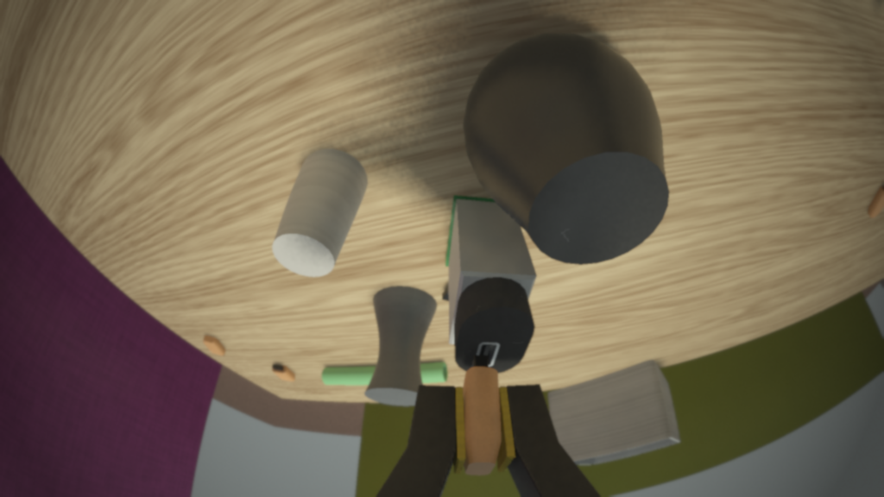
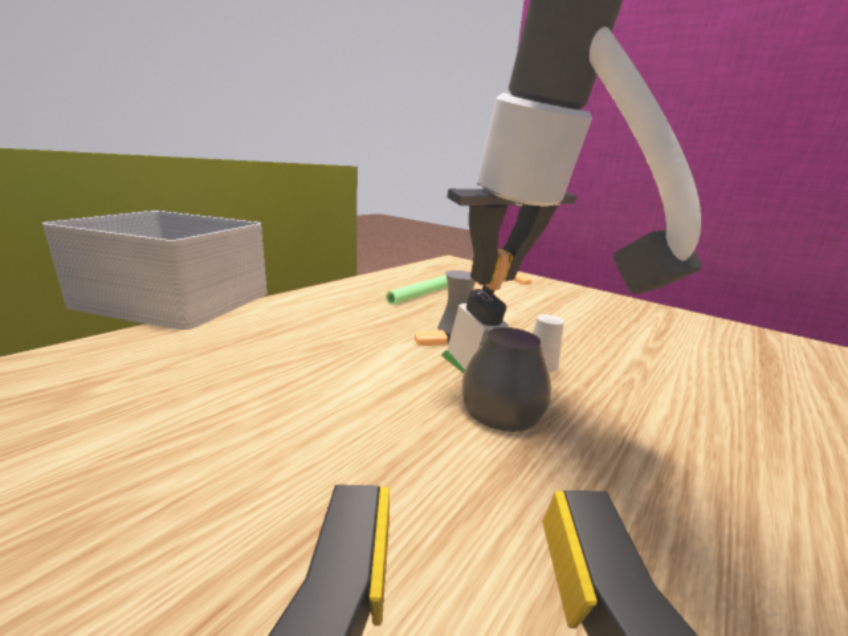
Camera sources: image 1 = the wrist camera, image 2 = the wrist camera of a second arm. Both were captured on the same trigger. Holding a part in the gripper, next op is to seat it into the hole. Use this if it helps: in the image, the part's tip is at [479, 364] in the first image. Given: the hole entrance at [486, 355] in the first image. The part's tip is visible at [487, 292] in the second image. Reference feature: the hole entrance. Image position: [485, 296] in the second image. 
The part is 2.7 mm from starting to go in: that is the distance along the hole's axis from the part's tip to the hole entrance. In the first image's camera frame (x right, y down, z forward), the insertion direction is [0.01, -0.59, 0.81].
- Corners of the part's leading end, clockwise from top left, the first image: [474, 354], [488, 354], [483, 373], [470, 373]
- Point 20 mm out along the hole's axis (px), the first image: [491, 413]
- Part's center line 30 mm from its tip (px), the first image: [479, 458]
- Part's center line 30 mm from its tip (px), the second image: [499, 255]
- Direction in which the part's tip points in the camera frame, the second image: [-0.21, 0.84, 0.50]
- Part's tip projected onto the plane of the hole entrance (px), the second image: [486, 295]
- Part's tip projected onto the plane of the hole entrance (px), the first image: [478, 357]
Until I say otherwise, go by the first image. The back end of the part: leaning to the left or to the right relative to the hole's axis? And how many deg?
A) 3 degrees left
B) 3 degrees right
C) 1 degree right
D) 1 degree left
A
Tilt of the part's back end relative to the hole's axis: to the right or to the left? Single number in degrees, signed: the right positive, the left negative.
-3
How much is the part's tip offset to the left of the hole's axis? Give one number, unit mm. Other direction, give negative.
+2.5
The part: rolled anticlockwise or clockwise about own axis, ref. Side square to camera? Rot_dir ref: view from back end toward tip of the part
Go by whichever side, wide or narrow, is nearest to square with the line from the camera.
Clockwise
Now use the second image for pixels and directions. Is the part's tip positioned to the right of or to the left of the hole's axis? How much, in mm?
Right, 0.7 mm
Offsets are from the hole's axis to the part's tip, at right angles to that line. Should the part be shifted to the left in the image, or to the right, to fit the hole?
It should be shifted to the left.
